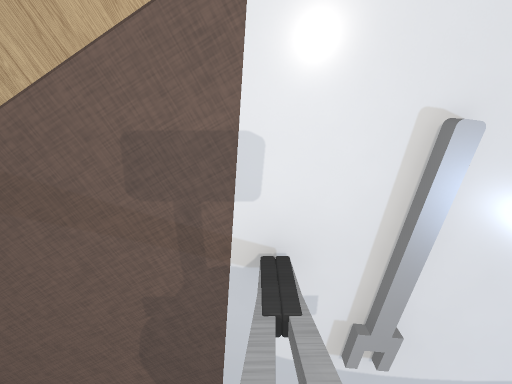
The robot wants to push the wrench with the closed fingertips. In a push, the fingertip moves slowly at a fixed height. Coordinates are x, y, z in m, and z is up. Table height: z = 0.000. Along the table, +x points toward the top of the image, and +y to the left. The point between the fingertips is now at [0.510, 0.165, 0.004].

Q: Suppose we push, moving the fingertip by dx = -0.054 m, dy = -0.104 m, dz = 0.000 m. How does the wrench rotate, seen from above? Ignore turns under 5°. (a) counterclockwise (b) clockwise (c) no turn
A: a

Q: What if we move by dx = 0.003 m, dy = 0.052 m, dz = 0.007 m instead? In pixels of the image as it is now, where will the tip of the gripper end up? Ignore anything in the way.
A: [181, 268]

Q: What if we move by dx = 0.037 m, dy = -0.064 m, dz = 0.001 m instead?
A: [398, 209]
